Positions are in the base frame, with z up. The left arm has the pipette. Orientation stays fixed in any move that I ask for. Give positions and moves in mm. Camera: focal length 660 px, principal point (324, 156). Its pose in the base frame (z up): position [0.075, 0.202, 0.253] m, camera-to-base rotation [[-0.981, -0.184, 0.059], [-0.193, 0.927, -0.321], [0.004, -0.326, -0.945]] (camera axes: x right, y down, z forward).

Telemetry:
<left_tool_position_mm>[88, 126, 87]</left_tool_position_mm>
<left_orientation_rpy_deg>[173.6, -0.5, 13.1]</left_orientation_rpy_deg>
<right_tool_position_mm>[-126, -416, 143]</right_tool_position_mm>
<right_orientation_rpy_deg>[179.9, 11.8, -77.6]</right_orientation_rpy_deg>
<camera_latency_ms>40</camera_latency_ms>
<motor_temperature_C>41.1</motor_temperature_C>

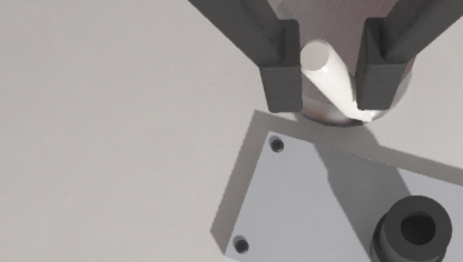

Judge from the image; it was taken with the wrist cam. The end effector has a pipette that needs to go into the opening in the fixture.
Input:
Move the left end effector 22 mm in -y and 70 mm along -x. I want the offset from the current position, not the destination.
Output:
[-70, -22, 0]
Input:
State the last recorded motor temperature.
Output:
41.1 C
